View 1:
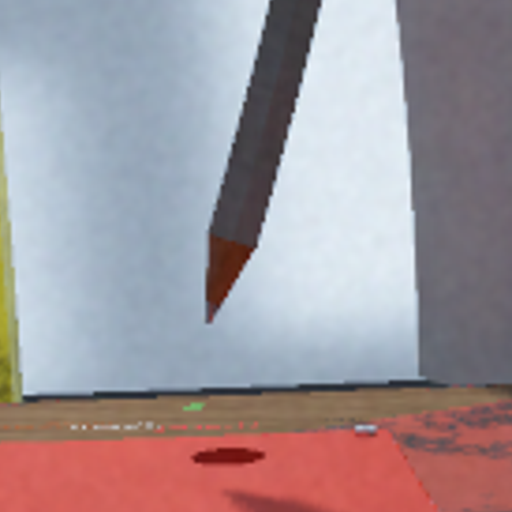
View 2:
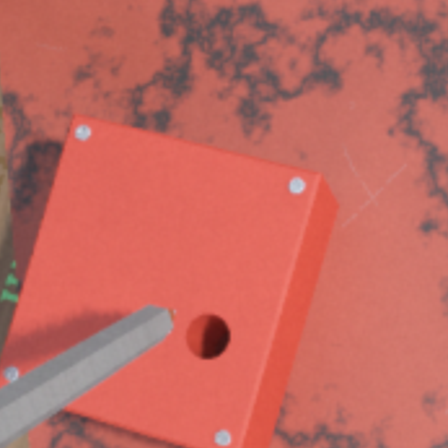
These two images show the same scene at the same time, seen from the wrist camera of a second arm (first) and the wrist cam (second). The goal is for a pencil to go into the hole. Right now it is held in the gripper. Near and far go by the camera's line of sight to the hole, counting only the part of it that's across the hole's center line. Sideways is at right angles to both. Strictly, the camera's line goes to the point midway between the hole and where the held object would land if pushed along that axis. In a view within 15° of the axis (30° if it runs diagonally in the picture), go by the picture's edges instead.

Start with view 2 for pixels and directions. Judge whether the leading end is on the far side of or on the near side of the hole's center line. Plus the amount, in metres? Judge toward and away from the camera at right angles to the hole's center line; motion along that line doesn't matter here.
Far side, 0.0045 m
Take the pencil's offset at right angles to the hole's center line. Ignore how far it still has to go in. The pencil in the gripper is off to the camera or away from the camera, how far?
Away from the camera, 4.5 mm.
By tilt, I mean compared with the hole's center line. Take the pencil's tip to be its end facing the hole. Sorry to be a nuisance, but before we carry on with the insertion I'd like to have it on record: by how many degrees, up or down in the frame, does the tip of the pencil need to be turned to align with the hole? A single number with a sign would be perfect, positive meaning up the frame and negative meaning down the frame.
-19°
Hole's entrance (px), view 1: [227, 456]
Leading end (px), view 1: [207, 323]
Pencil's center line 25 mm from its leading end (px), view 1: [249, 178]
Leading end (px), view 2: [174, 311]
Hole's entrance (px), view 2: [208, 336]
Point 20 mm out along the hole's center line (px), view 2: [189, 327]
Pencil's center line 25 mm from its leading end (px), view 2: [140, 332]
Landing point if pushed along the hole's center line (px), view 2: [197, 323]
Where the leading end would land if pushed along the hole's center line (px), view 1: [212, 462]
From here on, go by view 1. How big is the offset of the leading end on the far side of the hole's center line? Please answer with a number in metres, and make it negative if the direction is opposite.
-0.0040
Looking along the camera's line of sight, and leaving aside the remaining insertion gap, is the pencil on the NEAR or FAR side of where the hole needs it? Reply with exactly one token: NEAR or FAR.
NEAR
